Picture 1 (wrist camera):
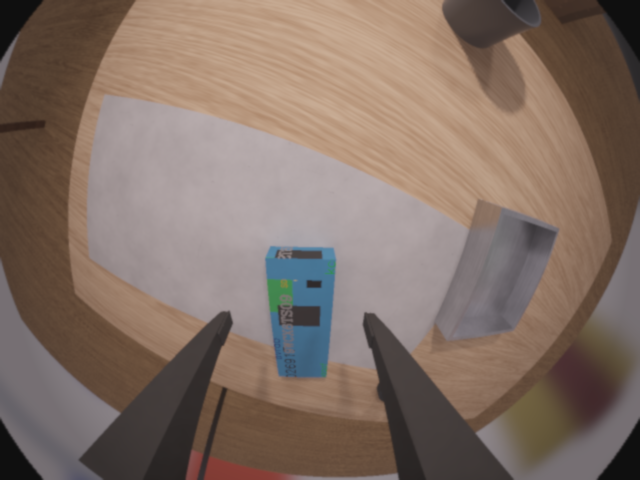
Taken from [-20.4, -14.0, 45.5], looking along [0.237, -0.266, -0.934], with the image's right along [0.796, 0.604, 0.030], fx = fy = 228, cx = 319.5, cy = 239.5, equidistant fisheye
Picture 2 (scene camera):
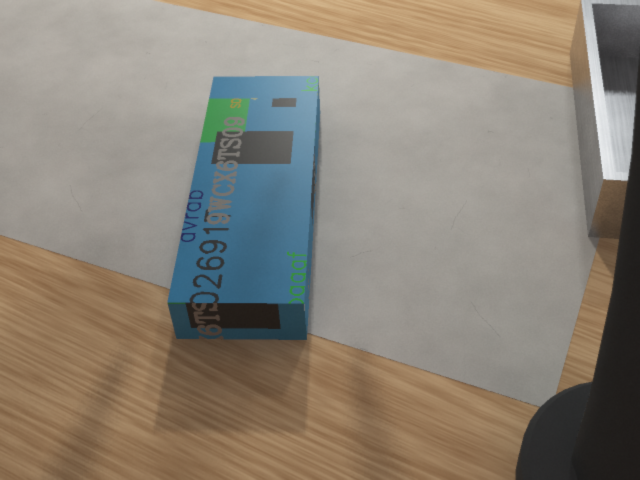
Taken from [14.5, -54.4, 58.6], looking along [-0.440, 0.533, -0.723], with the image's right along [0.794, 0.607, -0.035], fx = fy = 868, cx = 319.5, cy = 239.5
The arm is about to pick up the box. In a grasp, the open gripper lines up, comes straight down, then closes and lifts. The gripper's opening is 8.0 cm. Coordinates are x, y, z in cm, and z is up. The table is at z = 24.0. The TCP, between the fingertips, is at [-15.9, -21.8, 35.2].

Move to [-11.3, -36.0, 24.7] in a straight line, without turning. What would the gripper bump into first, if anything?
The box
